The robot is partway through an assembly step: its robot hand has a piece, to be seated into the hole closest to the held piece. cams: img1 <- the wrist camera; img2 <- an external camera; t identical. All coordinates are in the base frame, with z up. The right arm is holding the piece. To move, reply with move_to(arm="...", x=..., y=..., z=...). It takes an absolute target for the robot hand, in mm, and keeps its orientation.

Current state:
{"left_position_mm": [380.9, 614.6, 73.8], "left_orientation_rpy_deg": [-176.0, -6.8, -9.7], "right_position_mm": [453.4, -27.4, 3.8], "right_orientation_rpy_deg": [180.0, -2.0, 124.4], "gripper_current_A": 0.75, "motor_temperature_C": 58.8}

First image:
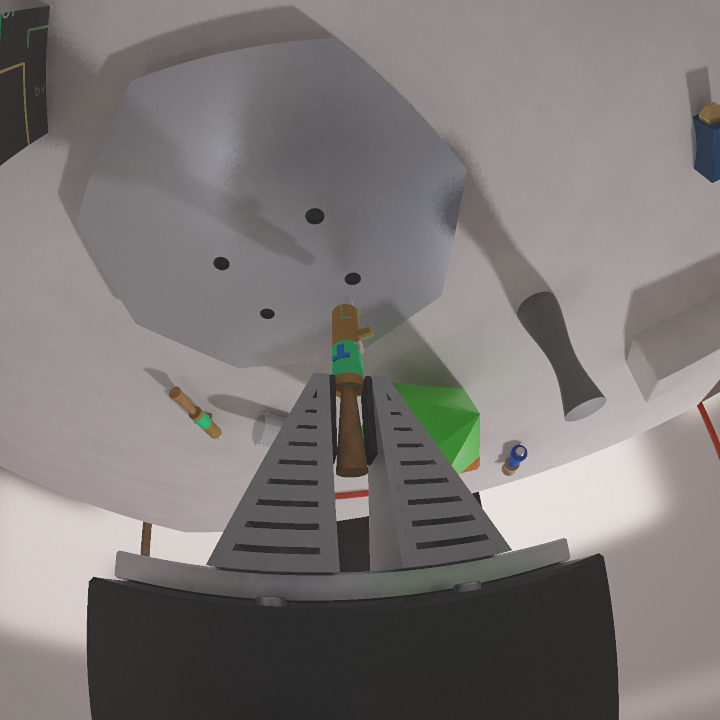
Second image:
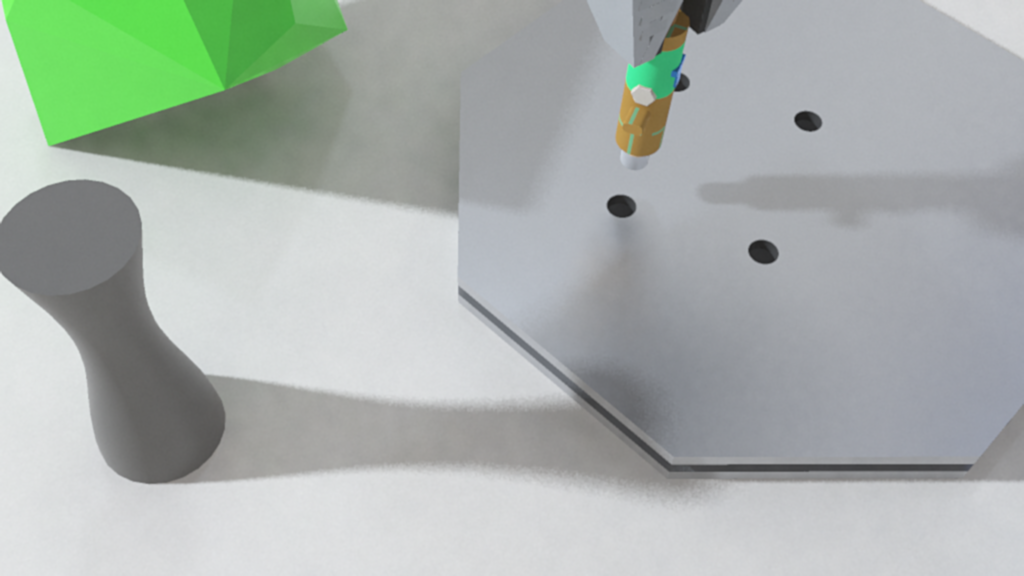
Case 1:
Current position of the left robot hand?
[380.9, 614.6, 73.8]
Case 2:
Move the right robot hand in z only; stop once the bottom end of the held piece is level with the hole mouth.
move_to(arm="right", x=453.4, y=-27.4, z=-6.0)
